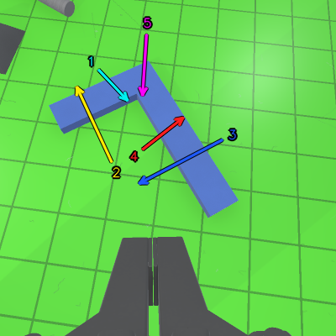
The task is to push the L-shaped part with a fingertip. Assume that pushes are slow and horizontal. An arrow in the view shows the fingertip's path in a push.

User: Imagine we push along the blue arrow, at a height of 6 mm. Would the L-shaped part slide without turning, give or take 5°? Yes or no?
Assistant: No
